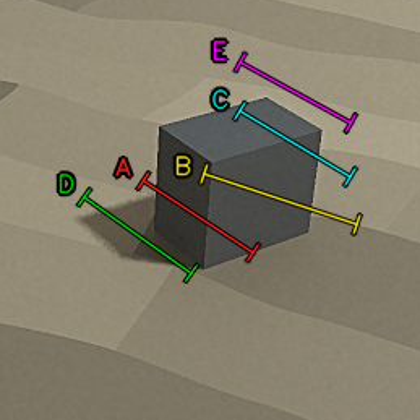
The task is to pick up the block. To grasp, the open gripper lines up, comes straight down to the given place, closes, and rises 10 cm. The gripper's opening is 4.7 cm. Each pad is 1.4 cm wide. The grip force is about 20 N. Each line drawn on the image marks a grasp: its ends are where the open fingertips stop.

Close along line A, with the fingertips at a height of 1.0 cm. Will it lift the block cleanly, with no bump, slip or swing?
Yes.
